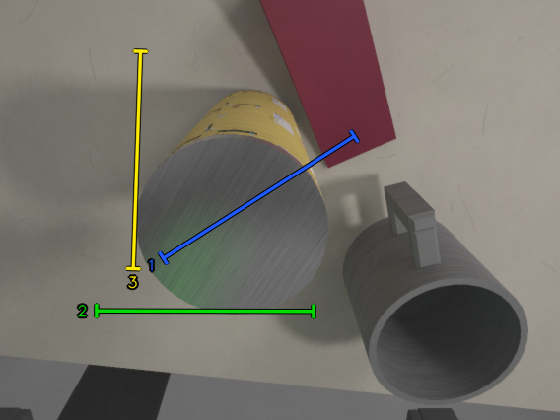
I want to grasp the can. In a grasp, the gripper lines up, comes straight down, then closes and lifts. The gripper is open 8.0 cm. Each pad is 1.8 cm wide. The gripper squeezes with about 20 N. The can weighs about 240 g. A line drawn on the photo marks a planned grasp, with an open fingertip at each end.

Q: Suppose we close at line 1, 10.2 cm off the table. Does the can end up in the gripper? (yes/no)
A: yes
